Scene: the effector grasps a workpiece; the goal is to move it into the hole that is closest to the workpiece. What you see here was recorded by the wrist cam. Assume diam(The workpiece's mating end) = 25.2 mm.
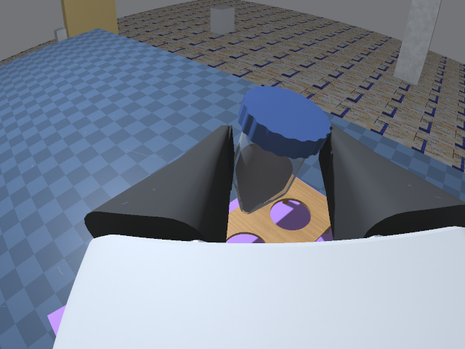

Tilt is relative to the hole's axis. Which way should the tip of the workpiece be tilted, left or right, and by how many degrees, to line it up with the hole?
Right, 14 degrees
